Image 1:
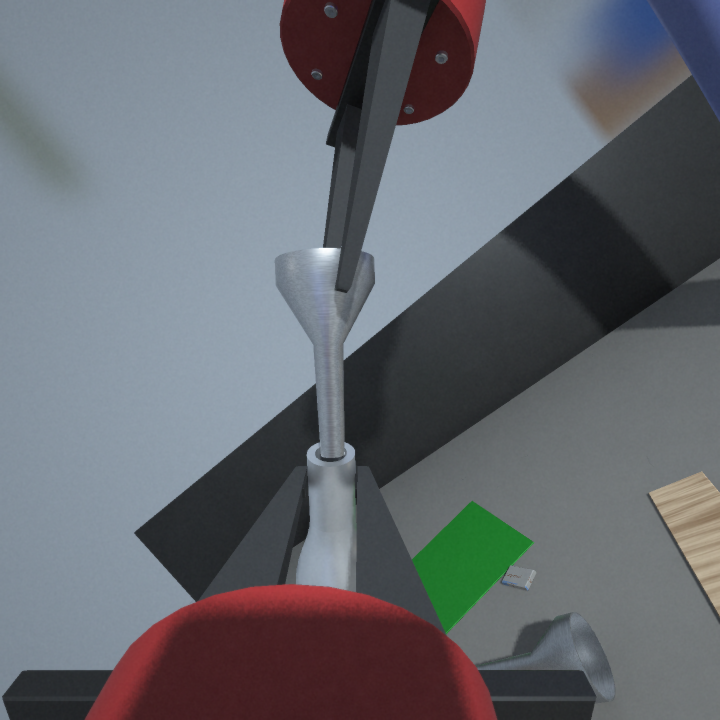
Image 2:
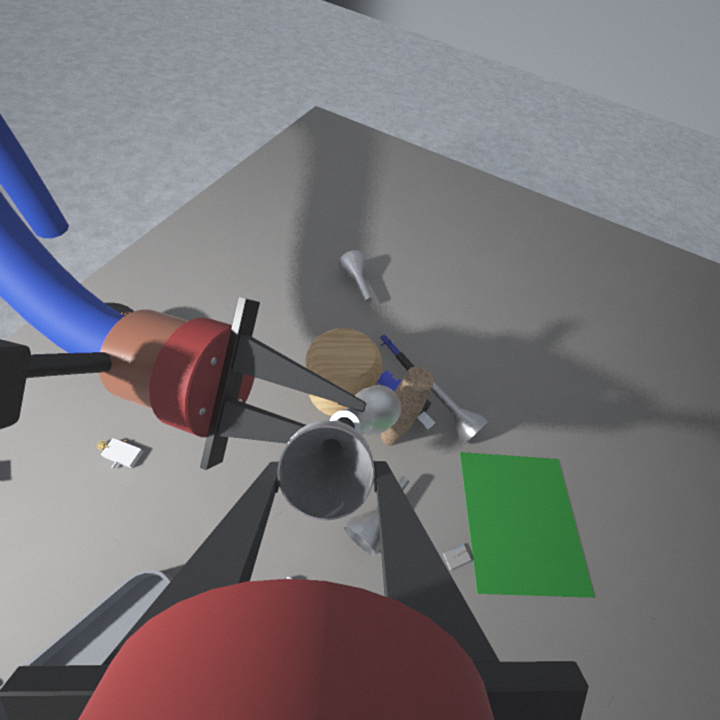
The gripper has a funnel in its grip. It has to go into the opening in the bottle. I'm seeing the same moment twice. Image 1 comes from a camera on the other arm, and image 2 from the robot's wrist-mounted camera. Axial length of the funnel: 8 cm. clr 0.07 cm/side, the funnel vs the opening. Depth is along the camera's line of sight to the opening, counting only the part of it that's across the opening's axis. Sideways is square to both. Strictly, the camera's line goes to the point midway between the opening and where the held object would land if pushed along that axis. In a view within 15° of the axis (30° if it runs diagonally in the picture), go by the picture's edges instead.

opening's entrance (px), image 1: (331, 452)
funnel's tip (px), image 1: (332, 454)
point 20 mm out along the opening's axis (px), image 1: (329, 410)
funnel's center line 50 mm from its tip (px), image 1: (327, 333)
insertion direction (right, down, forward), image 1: [0.00, 0.95, 0.32]
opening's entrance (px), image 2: (344, 427)
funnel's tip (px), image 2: (335, 427)
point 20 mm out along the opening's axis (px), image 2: (333, 434)
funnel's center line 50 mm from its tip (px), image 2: (330, 451)
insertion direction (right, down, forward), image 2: [0.28, -0.03, 0.96]
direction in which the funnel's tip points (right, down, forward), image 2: [-0.01, -0.07, 1.00]
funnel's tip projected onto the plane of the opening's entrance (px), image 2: (337, 426)
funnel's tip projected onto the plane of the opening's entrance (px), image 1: (332, 459)

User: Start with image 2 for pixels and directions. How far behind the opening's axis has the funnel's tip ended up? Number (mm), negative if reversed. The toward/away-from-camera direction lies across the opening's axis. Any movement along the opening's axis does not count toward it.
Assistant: +4.1

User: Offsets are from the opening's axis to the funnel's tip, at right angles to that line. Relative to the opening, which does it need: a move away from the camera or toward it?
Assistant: toward

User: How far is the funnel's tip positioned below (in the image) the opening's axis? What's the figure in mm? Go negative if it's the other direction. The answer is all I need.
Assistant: -2.7

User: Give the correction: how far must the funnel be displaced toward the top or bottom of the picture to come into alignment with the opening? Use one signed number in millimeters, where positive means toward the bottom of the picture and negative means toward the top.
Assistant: +2.7 mm

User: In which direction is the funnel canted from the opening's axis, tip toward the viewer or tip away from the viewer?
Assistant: away

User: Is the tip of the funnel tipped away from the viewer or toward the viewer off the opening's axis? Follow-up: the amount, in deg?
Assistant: away, 14°

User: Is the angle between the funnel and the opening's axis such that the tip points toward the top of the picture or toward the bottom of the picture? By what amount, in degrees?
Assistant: up, 11°

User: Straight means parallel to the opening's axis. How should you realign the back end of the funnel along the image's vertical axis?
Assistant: Tilt it up

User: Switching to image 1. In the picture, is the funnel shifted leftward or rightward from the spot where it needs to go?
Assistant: It's shifted rightward.
